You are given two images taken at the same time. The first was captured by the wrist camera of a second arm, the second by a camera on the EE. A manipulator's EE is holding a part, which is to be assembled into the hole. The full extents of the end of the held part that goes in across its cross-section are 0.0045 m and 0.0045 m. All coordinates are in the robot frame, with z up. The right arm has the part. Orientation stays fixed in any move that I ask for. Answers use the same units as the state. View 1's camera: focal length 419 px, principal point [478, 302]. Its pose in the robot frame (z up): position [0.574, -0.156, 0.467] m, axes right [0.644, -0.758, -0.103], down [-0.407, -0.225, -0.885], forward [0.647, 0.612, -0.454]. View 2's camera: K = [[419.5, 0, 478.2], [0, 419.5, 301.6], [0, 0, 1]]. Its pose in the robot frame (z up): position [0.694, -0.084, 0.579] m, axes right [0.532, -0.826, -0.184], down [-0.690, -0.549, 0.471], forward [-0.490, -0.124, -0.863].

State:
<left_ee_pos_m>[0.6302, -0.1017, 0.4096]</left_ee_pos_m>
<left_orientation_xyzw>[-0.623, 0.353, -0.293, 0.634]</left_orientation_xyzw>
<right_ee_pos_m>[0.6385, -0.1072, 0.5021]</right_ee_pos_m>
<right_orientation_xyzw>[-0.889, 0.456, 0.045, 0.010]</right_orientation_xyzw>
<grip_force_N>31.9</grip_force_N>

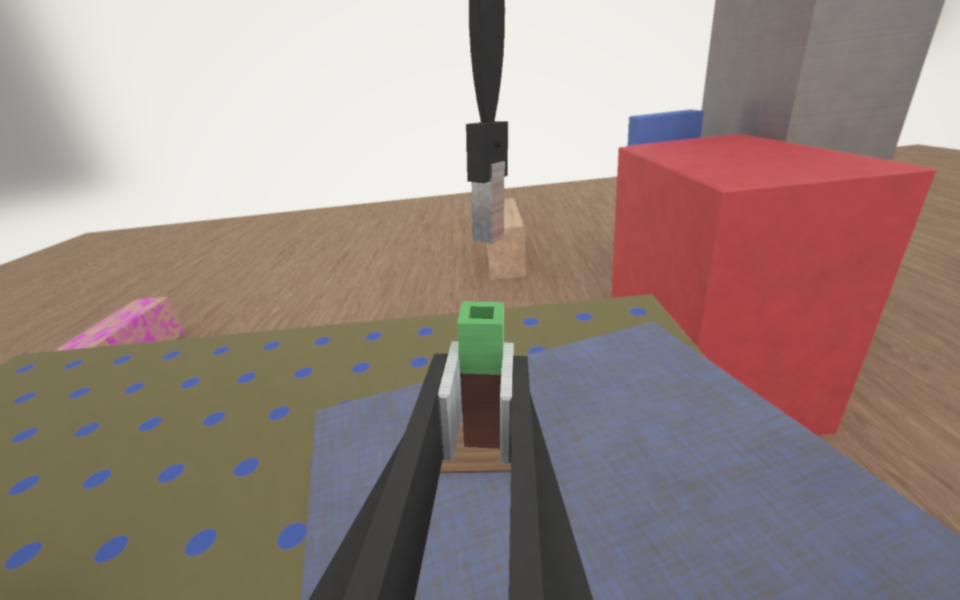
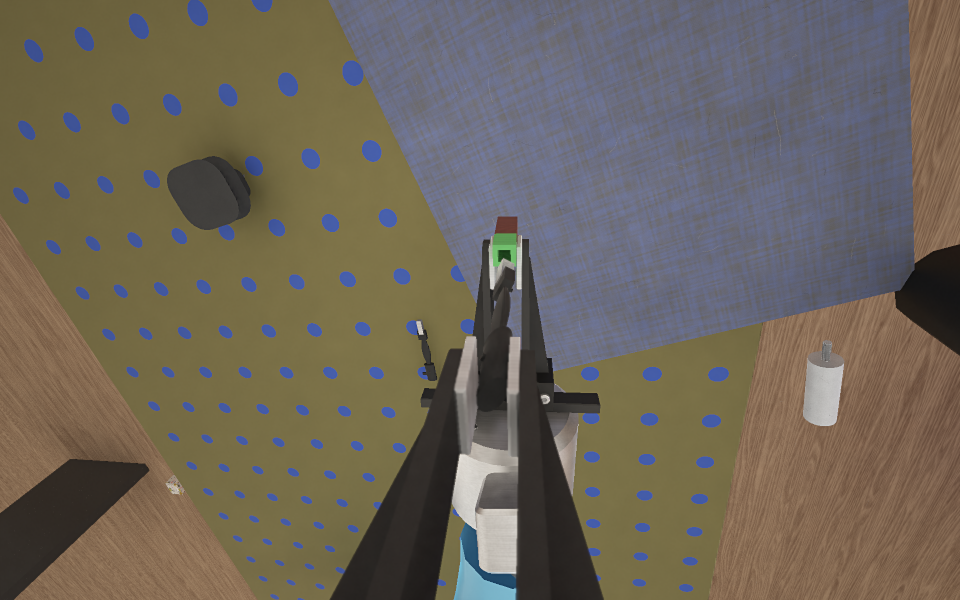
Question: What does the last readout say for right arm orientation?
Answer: [-0.889, 0.456, 0.045, 0.010]

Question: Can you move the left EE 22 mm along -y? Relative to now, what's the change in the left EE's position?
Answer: [0.0000, -0.0220, 0.0000]

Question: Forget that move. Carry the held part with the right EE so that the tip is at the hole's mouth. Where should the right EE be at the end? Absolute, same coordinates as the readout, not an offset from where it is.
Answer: [0.6350, -0.1064, 0.4870]
